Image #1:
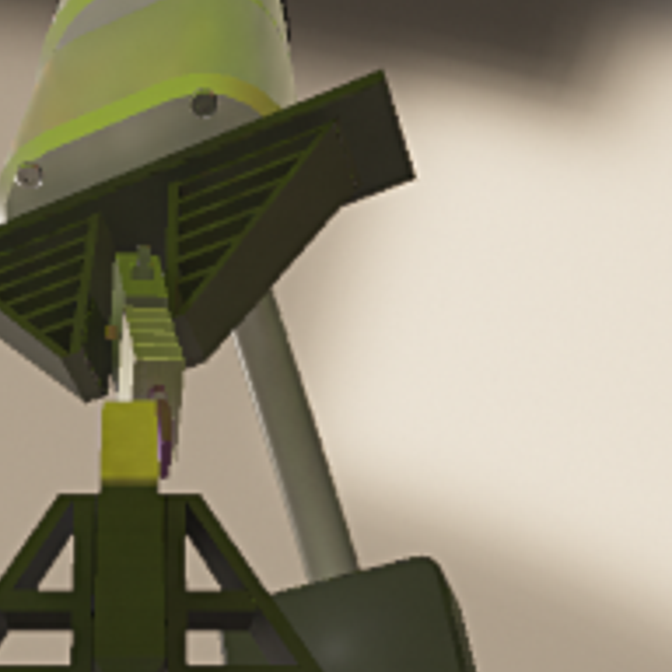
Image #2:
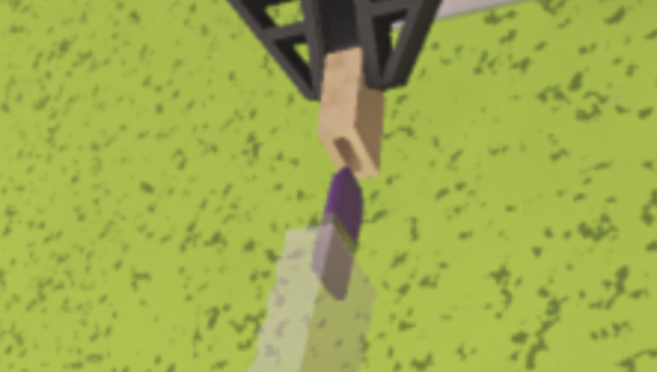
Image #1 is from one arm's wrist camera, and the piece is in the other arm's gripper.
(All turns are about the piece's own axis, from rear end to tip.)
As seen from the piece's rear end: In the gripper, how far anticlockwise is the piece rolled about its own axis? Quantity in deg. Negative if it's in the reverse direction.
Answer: 27

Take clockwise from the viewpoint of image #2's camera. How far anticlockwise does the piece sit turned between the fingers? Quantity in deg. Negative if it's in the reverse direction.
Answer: 27

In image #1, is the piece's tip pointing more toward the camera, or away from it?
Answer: Toward

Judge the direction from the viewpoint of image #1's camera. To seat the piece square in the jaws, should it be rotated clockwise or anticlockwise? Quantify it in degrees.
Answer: Anticlockwise, 27°
